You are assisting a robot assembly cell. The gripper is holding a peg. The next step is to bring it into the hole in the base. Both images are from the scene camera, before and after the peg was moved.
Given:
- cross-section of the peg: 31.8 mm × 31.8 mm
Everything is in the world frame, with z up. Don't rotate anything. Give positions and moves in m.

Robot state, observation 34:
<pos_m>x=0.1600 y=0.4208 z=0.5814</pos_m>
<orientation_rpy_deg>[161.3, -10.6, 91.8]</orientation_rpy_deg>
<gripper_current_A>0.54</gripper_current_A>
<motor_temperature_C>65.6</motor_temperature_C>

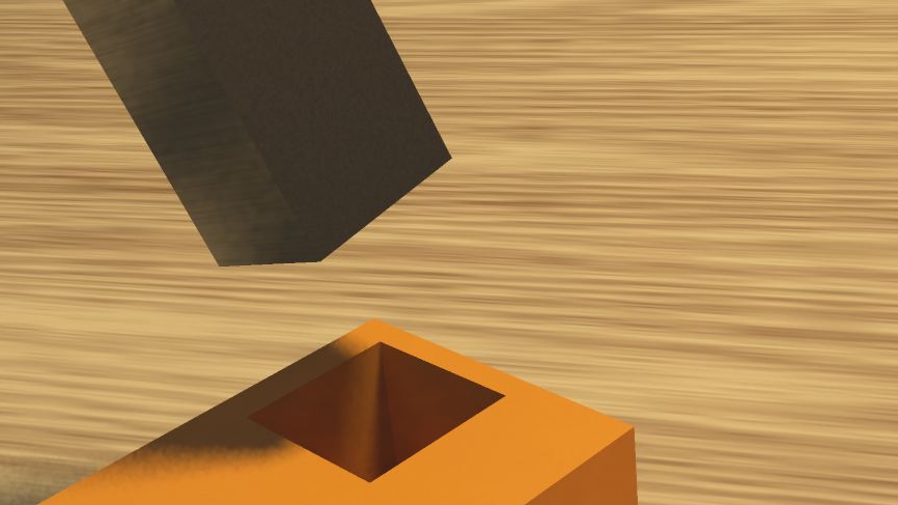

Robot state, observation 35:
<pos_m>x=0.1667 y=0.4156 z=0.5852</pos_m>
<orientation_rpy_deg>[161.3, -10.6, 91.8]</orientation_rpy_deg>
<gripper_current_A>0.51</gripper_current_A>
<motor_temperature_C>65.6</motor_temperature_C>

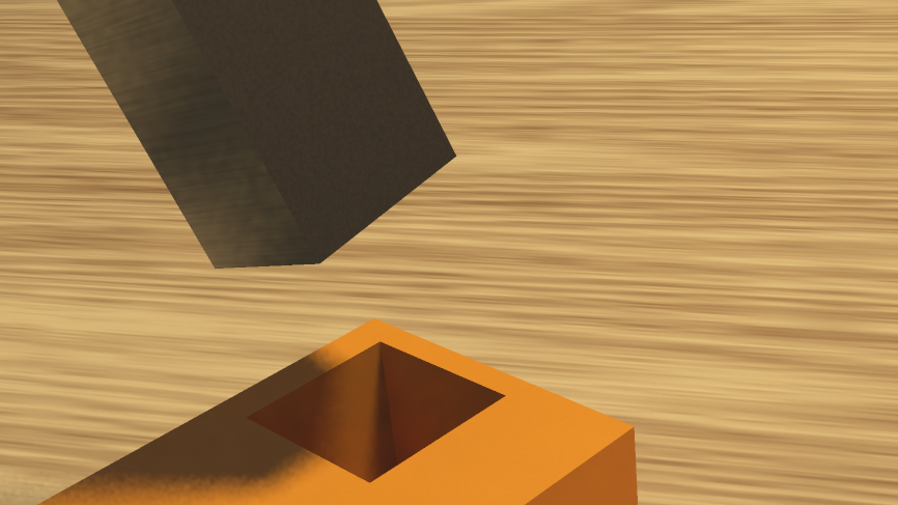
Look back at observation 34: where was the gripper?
x=0.1600 y=0.4208 z=0.5814

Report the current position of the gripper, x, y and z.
x=0.1667 y=0.4156 z=0.5852

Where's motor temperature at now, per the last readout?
65.6 C

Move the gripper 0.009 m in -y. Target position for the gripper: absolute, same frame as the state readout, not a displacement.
x=0.1667 y=0.4066 z=0.5852
